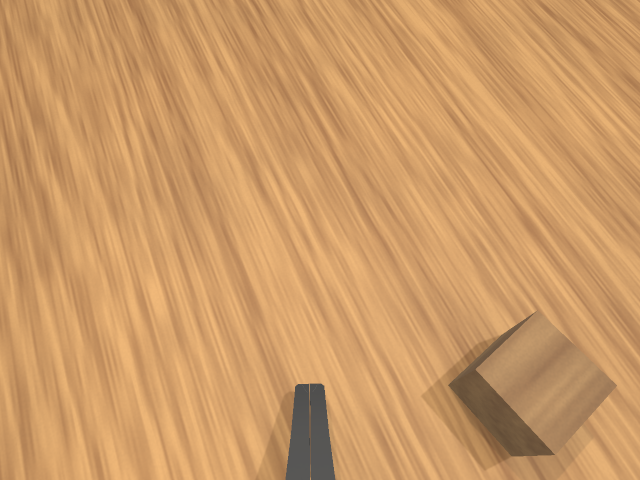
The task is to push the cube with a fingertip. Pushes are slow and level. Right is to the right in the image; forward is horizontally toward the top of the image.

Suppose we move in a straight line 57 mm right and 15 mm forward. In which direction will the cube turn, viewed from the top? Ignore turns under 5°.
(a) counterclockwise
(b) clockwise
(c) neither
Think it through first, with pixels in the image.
The push goes from [309, 392] to [492, 342].
In the image, it goes mostly right.
The center of mass is at [524, 385]. Projected to the push's height, it's at [513, 389].
The push's line passes above the center of mass.
Pushing right, above the center of mass, turns it clockwise.
Answer: b

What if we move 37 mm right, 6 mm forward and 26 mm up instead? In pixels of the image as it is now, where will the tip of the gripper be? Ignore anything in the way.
[454, 351]

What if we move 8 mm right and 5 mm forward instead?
[336, 374]

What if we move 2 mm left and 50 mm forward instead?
[306, 242]
